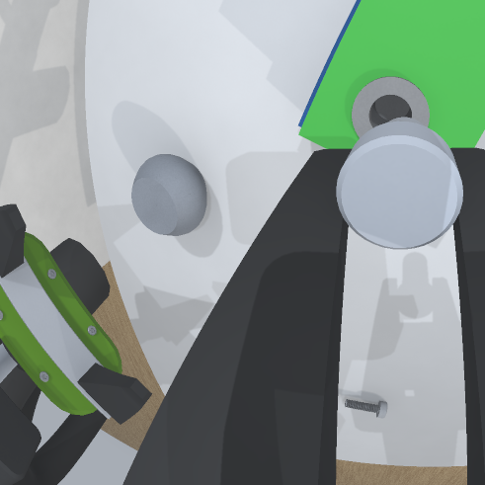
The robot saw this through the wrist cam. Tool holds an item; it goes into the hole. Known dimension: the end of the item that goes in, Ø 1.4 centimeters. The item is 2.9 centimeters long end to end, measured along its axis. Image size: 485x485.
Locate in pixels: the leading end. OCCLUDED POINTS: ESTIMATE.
(404, 143)

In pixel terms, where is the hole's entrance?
(390, 115)

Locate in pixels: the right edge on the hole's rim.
(412, 116)

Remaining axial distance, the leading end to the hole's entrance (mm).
Unclear when looking along the axis: roughly 31 to 43 mm. A look from the side would settle it.

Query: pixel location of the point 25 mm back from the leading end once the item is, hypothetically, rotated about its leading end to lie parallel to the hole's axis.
(405, 184)

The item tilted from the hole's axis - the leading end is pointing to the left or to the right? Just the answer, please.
right

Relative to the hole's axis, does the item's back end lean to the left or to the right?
left

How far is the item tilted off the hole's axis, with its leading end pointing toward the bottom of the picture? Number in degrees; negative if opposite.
-2

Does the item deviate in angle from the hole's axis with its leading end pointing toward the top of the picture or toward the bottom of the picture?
up

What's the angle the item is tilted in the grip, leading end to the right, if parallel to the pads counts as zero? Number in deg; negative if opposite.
+2
